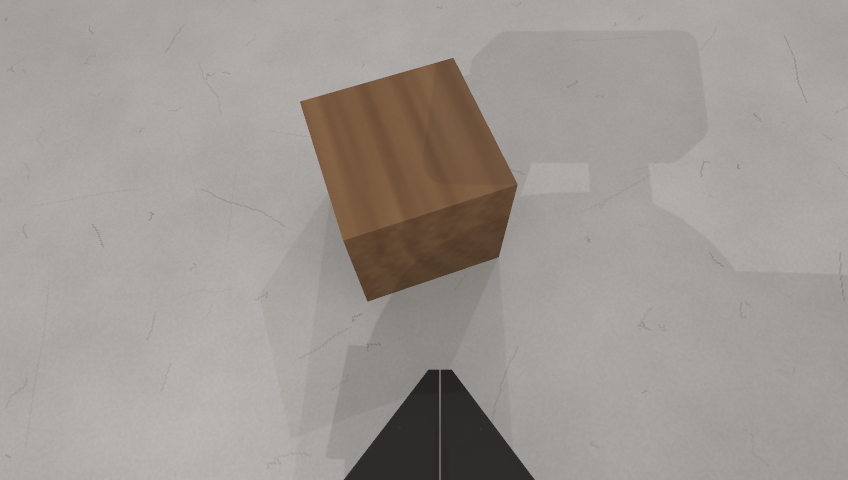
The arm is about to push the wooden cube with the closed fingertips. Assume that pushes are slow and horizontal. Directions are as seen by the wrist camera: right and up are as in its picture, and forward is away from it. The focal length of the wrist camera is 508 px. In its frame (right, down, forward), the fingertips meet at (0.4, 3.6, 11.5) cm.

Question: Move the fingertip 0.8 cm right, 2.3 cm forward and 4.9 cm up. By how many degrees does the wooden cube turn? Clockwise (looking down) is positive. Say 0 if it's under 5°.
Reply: -43

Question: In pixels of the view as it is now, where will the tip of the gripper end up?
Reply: (466, 193)

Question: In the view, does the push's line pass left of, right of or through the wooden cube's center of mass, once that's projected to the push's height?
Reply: Right of it
